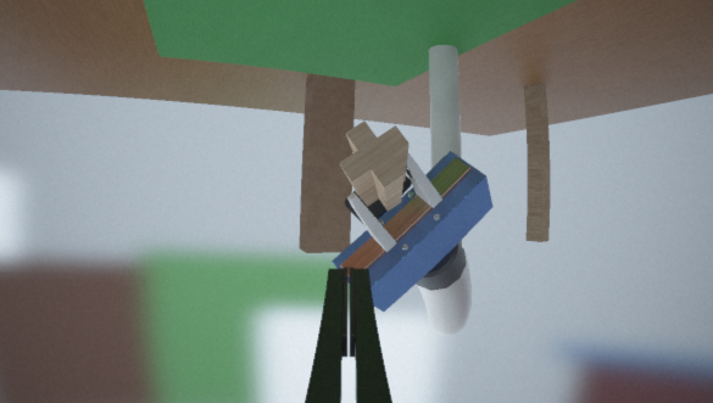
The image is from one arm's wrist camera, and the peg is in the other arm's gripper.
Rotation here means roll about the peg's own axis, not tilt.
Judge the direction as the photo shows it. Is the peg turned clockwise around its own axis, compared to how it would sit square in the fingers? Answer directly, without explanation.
yes
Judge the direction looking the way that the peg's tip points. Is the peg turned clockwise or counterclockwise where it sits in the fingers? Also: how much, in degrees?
counterclockwise, 9 degrees
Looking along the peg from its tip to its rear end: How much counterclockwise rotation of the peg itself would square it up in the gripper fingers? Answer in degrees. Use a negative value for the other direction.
9
